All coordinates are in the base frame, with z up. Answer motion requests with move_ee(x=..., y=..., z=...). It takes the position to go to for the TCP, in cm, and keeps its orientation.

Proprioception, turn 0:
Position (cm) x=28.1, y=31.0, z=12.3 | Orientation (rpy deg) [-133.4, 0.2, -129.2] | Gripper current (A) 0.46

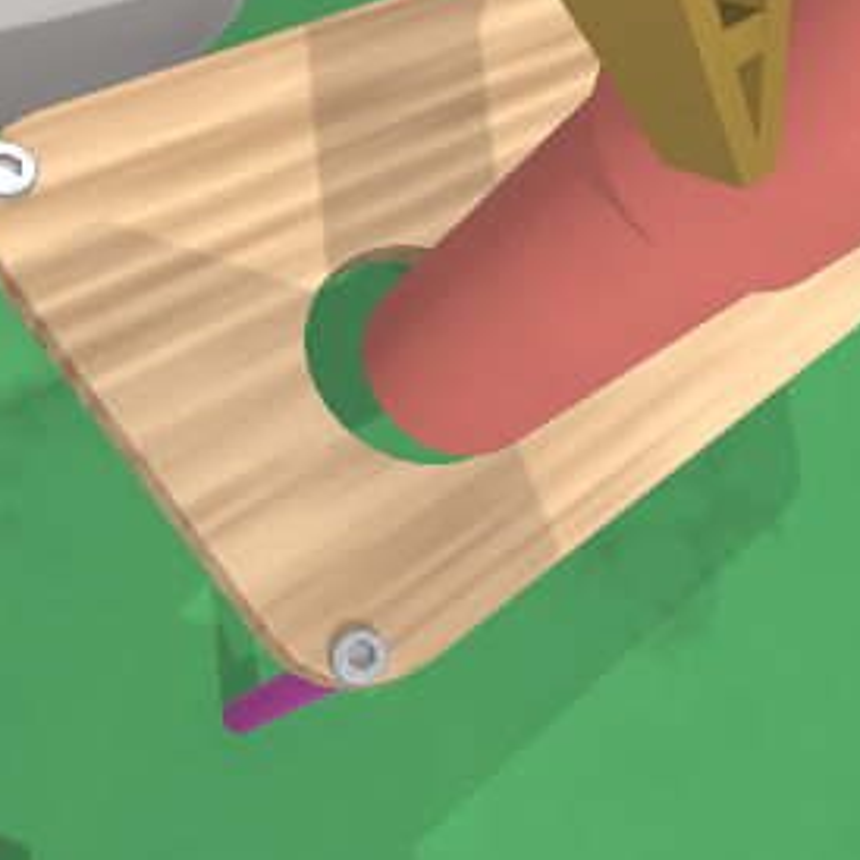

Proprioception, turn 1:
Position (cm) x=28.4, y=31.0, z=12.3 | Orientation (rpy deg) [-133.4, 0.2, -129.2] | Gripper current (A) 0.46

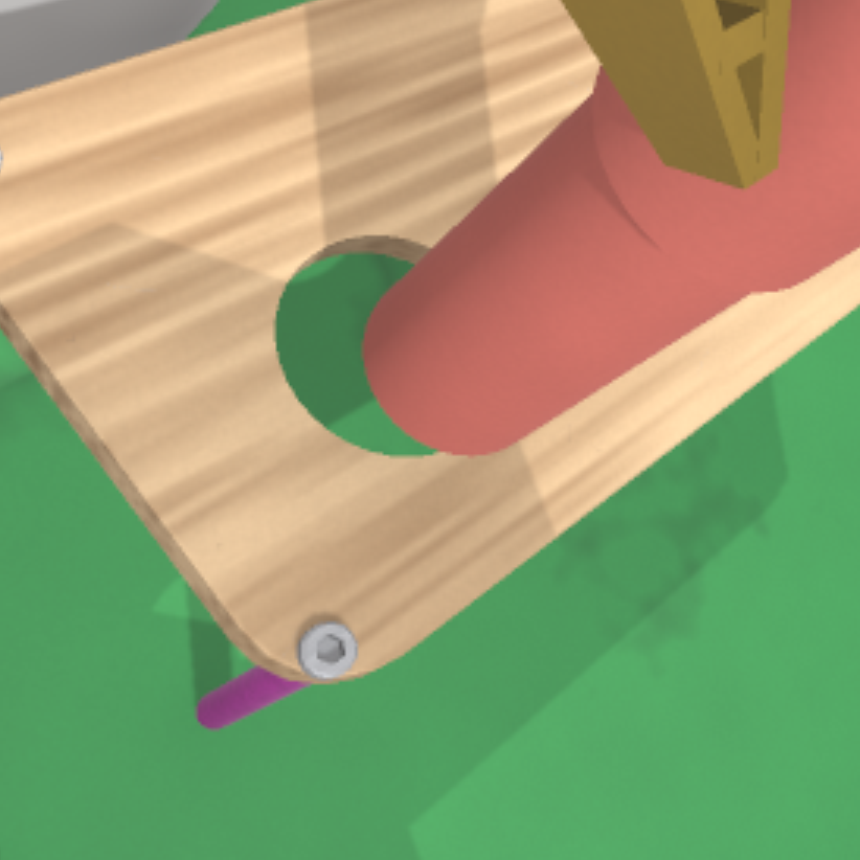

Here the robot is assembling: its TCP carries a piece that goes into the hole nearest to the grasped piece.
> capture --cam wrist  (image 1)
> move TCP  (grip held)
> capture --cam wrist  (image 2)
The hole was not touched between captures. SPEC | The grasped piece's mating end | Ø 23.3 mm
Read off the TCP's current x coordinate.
28.4
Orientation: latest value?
[-133.4, 0.2, -129.2]
